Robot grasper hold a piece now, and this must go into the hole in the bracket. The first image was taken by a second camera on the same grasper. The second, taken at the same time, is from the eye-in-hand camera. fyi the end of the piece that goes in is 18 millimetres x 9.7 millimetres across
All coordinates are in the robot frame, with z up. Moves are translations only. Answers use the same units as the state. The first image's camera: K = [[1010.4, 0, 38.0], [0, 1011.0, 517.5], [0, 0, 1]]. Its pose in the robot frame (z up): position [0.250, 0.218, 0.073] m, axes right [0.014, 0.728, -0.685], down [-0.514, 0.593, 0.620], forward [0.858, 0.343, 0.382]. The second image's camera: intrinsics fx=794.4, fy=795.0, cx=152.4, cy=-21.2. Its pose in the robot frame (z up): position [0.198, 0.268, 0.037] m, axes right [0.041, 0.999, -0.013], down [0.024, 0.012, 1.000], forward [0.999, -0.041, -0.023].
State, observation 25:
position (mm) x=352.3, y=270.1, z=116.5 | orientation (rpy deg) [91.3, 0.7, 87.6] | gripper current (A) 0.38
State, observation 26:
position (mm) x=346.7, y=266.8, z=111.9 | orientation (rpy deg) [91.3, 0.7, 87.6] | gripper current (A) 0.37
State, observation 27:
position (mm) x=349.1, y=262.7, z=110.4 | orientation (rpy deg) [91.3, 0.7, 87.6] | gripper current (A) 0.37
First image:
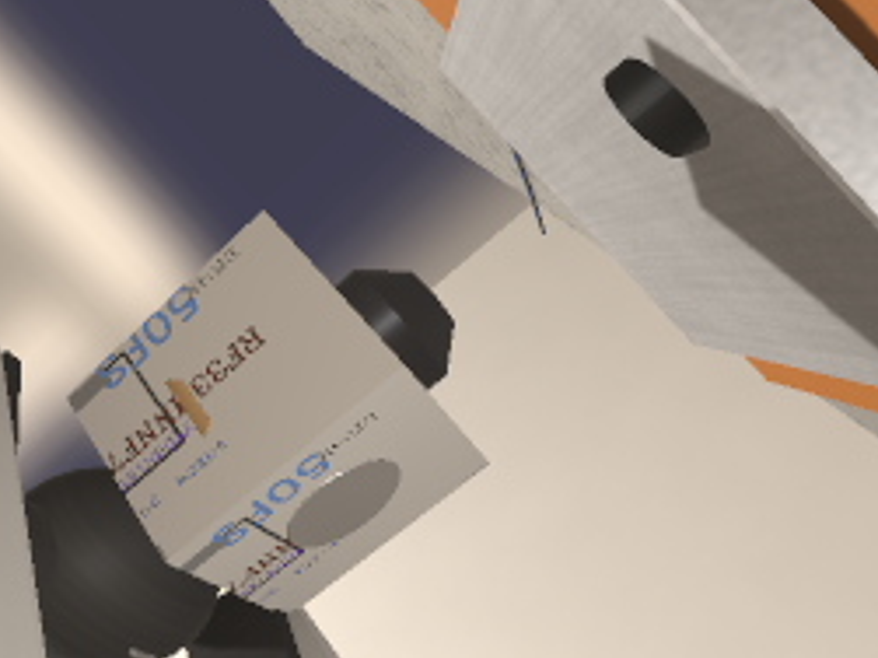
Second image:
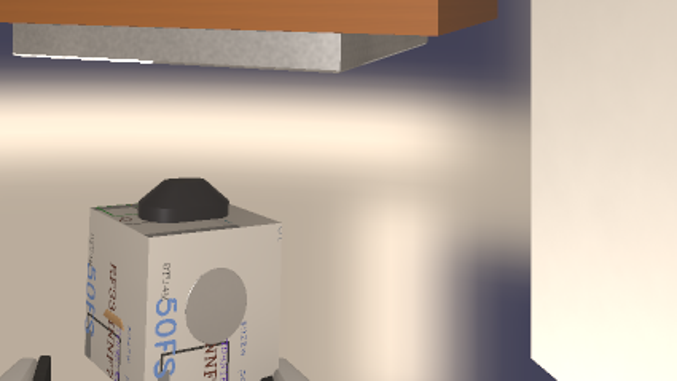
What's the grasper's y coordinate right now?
262.7
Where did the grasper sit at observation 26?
x=346.7, y=266.8, z=111.9
